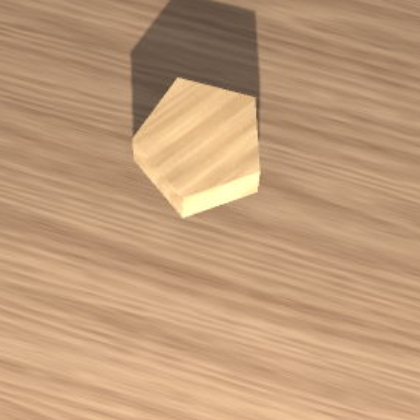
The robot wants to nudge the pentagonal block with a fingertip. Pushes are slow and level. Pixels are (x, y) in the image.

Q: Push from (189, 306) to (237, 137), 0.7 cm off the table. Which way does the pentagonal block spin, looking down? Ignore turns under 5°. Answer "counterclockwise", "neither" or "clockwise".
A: counterclockwise
